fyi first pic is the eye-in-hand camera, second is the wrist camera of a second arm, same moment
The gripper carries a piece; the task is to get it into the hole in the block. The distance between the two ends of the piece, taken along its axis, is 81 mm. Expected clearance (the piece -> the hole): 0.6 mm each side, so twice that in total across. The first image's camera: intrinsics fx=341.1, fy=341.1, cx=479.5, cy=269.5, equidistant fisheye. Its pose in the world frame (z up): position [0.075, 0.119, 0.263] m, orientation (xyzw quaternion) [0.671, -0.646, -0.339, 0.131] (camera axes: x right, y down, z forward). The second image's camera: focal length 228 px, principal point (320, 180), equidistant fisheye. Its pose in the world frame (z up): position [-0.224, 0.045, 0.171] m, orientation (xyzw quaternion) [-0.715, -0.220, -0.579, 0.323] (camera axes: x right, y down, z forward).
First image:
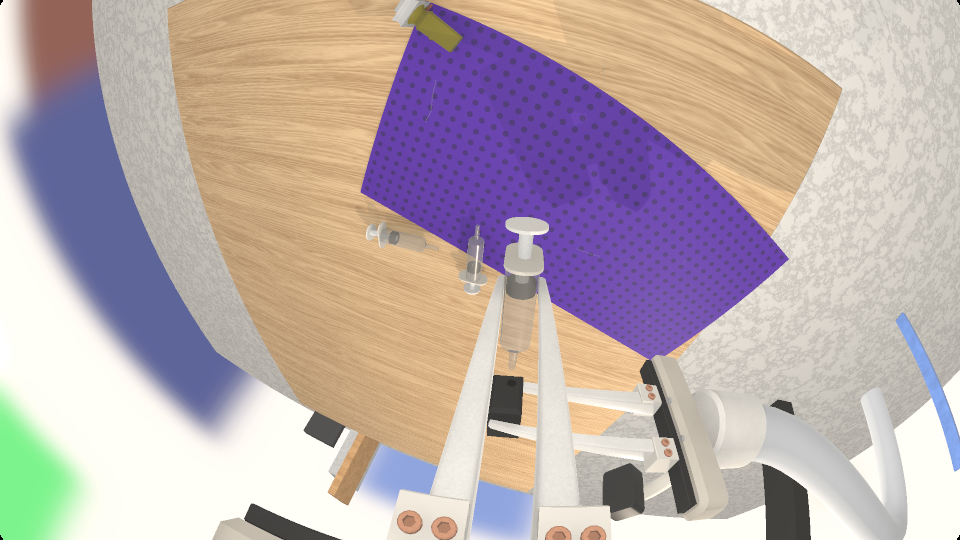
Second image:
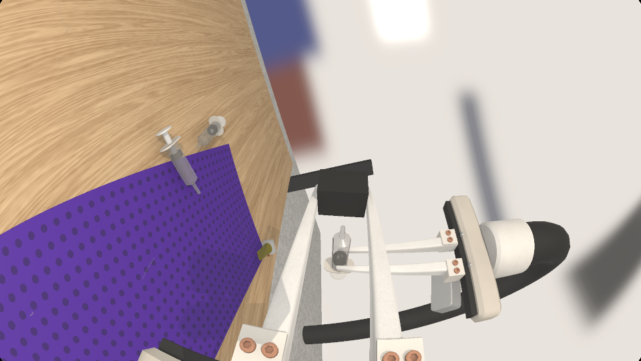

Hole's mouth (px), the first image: (511, 383)
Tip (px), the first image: (511, 367)
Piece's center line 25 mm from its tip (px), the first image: (516, 331)
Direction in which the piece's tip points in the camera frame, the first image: [-0.03, 0.89, 0.46]
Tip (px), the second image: (342, 227)
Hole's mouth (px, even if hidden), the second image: (331, 209)
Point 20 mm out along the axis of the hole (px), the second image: (331, 225)
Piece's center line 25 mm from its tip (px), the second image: (341, 244)
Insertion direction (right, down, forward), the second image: [-0.03, -0.72, -0.70]
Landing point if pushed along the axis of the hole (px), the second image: (344, 209)
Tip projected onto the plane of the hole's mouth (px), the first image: (509, 394)
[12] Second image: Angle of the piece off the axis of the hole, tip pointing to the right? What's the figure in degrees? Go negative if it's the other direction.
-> 0
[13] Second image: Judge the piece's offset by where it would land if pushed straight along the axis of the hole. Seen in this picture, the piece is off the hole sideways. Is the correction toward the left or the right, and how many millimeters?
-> Toward the left, 9 mm
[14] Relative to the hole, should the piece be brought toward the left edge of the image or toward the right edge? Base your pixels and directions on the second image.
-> It should be brought toward the left edge.
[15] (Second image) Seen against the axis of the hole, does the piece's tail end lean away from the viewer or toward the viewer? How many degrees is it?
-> 2 deg toward
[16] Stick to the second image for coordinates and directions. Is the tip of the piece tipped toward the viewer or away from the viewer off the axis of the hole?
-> Away
